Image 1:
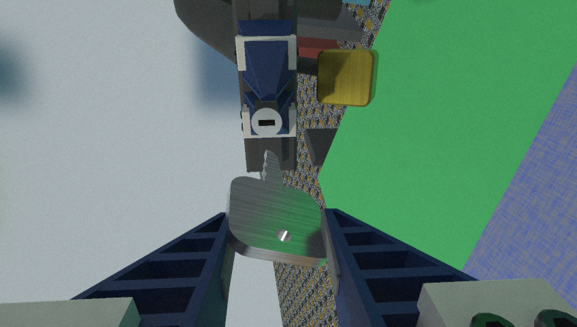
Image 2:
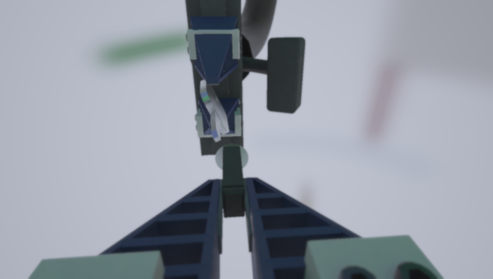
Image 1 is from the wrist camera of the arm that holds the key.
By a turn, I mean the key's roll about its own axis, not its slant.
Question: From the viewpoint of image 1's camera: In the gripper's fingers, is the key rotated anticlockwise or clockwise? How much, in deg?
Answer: Clockwise, 23°
